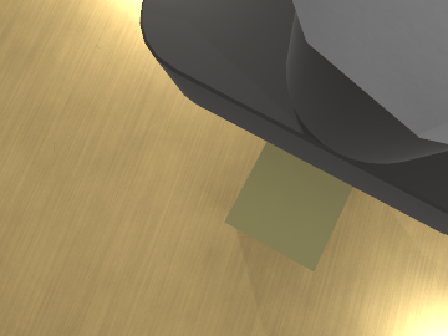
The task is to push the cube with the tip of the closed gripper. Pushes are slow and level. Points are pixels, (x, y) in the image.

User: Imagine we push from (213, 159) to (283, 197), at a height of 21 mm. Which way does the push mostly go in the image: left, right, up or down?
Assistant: right

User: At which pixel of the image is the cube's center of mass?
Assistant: (288, 199)

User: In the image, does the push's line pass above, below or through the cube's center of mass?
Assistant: Through it

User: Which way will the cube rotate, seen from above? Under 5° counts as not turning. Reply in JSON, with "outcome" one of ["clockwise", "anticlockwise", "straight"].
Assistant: {"outcome": "straight"}
